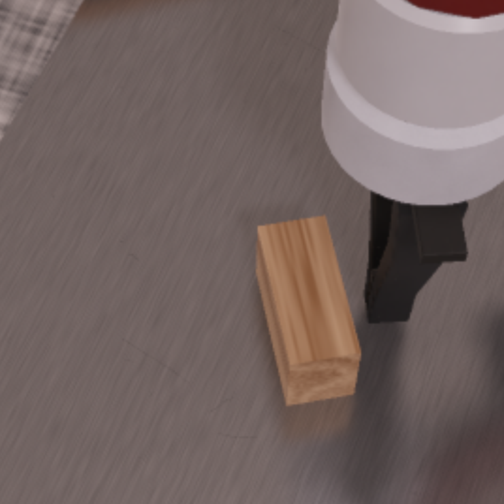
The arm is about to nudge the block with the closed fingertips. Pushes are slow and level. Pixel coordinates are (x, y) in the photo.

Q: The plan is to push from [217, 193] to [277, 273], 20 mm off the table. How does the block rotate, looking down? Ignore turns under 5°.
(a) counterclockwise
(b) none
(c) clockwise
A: b
